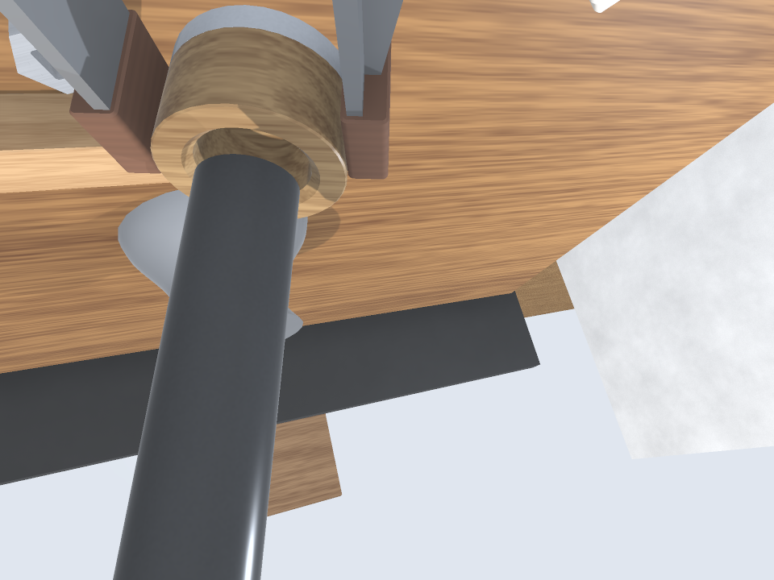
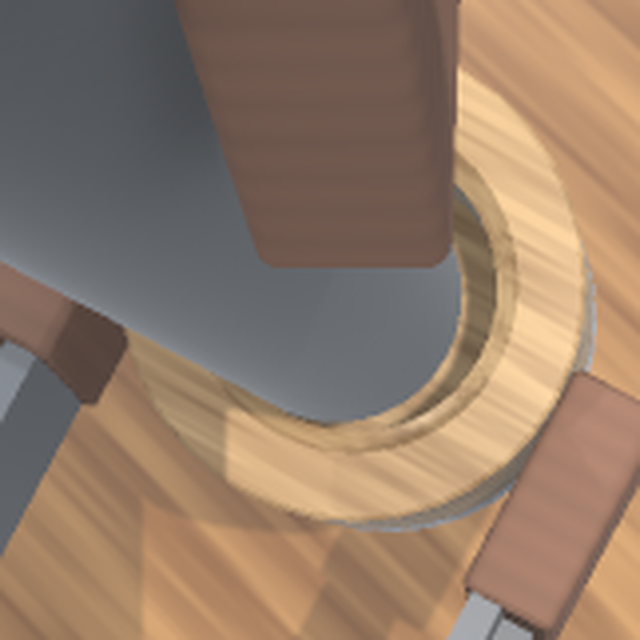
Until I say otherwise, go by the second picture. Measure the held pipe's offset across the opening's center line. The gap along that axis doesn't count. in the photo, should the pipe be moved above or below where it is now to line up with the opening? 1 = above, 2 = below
1

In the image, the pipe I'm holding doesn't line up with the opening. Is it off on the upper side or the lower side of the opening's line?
lower

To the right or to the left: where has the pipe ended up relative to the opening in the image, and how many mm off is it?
To the left, 0.8 mm

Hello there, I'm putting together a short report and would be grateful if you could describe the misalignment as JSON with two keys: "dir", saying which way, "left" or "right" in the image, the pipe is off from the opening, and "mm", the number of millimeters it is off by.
{"dir": "left", "mm": 0.8}

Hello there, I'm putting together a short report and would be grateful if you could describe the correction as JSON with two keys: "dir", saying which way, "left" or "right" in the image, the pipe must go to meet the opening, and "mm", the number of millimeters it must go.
{"dir": "right", "mm": 0.8}
